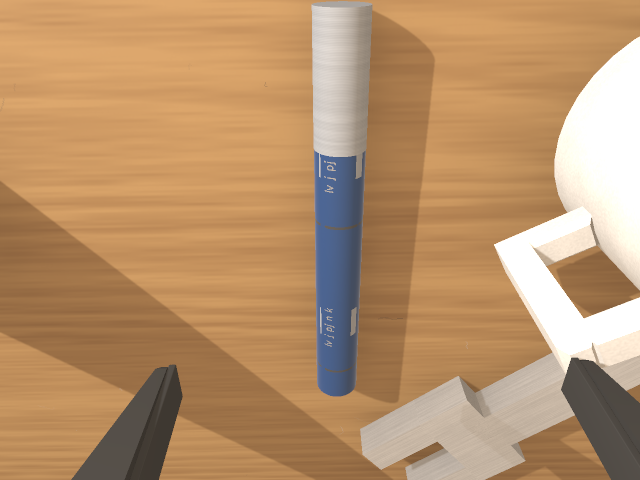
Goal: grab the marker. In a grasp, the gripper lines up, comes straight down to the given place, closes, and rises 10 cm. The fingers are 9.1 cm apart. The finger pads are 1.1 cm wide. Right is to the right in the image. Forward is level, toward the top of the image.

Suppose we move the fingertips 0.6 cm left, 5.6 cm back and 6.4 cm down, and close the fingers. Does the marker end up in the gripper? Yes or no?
Yes

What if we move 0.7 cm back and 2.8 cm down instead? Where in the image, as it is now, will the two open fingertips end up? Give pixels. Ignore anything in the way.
(205, 324) and (517, 319)

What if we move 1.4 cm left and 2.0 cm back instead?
(136, 437) and (491, 431)

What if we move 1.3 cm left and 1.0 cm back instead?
(131, 409) and (502, 402)

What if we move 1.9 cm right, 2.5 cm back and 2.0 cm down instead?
(273, 390) and (579, 384)

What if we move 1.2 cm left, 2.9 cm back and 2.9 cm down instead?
(174, 376) and (463, 371)

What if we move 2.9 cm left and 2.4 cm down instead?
(93, 316) and (423, 310)
